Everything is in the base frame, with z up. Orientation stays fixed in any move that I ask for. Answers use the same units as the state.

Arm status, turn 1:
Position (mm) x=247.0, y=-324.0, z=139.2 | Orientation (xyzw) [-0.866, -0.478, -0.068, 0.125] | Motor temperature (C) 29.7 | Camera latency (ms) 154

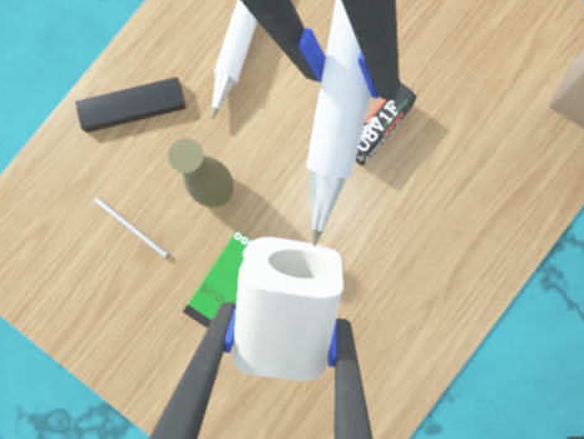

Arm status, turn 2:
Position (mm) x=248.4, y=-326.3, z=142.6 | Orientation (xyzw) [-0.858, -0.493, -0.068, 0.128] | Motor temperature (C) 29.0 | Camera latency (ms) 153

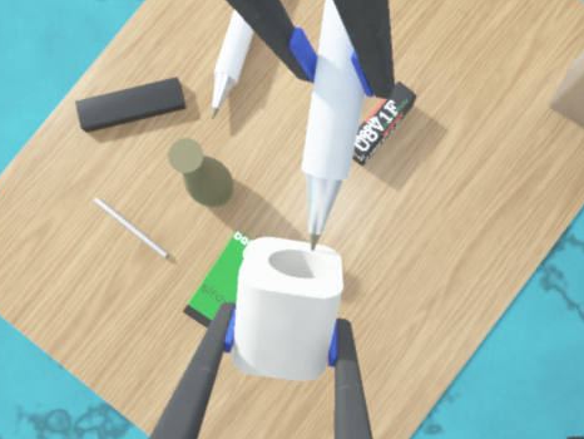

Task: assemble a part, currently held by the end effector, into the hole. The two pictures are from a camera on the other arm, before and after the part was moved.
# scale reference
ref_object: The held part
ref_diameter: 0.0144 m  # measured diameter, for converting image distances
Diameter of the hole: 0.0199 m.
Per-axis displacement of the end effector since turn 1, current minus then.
x=1.4, y=-2.3, z=3.4
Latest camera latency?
153 ms
